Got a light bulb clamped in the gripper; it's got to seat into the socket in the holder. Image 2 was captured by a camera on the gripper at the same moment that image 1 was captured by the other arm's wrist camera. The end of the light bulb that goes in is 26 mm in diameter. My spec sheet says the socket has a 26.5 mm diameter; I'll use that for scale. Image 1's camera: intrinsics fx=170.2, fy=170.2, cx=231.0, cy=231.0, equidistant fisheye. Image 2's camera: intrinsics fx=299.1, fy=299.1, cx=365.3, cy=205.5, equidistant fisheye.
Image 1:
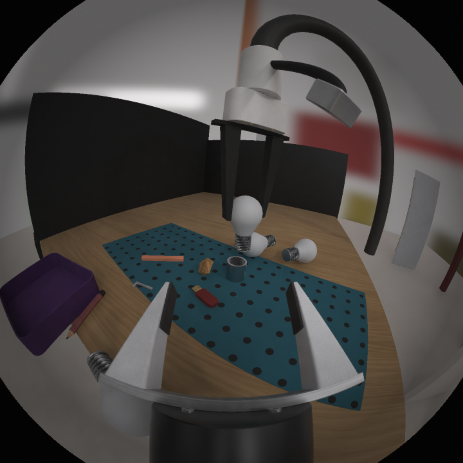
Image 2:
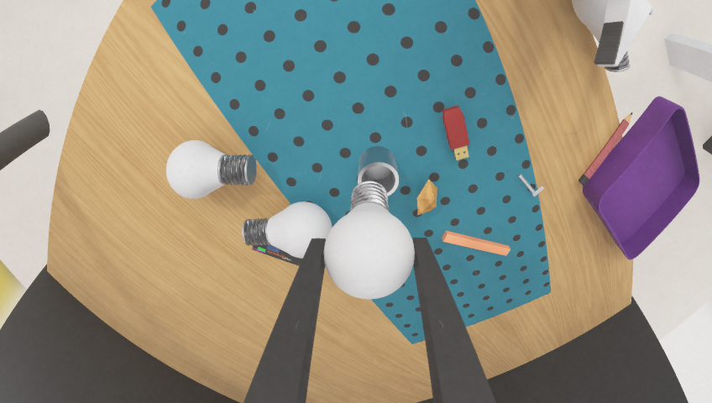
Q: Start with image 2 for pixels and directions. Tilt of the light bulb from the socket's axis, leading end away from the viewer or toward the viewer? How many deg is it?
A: 4° toward
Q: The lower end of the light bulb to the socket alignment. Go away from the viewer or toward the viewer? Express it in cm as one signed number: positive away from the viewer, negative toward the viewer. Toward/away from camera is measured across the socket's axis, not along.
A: 0.05
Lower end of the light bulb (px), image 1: [242, 248]
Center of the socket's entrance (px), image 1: [237, 261]
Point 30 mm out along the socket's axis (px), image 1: [238, 244]
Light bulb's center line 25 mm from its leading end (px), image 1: [243, 233]
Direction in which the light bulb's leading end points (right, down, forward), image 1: [-0.05, 0.95, 0.31]
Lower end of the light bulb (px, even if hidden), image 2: [369, 195]
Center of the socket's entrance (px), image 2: [378, 180]
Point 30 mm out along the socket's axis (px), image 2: [379, 202]
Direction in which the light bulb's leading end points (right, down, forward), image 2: [0.01, -0.62, 0.79]
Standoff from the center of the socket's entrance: 2.12 cm
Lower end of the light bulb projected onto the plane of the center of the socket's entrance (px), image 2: [369, 180]
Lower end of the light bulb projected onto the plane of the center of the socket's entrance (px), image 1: [240, 260]
